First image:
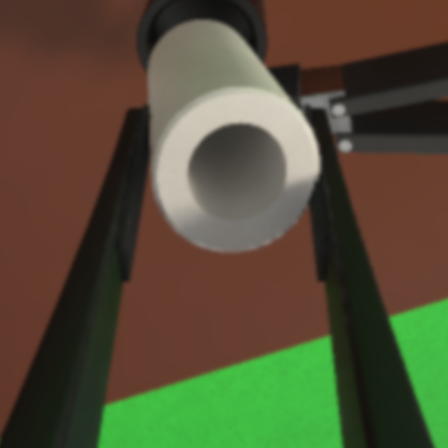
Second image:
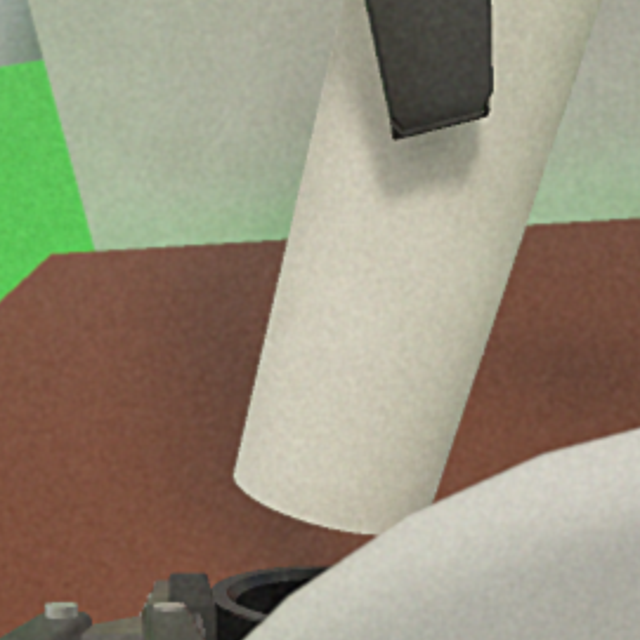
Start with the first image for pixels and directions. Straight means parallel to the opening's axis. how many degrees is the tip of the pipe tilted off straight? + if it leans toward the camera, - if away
-15°
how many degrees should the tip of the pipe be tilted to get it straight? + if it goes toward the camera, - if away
+15°
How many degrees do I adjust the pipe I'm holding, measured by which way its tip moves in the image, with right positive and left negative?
7°
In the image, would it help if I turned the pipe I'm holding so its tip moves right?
Yes
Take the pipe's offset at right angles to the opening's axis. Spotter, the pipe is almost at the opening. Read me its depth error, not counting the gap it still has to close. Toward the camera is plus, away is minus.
-1 mm
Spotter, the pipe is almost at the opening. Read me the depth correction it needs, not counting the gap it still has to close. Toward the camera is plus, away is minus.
+1 mm
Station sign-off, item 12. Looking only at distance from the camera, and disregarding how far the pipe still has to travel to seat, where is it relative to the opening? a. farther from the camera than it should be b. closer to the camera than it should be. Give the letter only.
a
